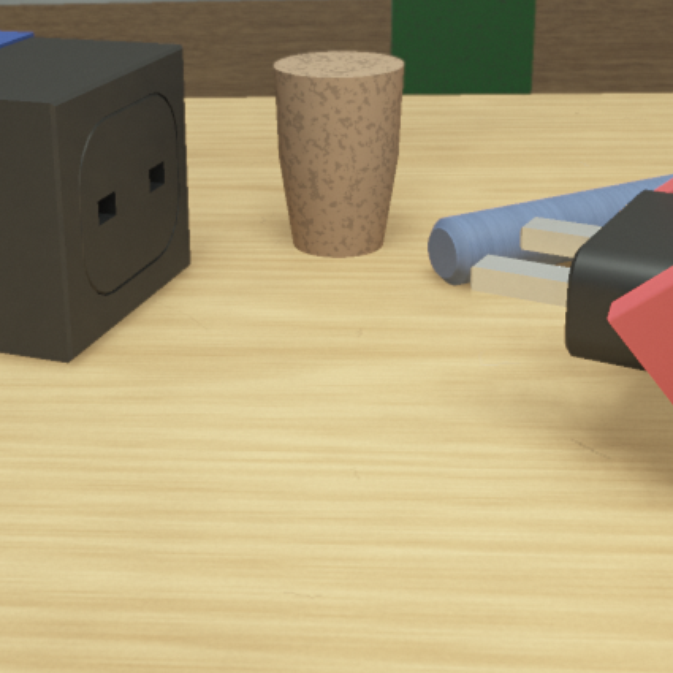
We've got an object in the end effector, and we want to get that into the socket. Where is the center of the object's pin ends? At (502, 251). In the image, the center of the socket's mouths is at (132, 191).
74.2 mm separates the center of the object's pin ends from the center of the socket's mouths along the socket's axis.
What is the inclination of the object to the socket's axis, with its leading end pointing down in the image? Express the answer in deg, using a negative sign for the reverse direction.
-3
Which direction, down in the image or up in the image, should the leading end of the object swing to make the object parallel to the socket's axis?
down
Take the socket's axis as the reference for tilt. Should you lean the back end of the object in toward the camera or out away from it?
away
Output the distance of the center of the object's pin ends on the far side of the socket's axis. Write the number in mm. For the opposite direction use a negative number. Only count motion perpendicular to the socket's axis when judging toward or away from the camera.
-11.7
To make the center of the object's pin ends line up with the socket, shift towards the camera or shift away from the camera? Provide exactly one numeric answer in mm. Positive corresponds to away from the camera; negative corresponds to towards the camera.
11.7
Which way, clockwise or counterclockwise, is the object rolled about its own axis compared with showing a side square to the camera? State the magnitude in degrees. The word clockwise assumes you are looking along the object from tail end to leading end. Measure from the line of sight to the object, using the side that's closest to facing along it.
counterclockwise, 20°
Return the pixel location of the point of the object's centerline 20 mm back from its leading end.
(623, 271)
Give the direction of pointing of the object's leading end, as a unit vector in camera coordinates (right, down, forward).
[-0.84, -0.16, 0.52]
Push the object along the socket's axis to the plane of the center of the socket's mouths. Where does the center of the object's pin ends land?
(103, 210)
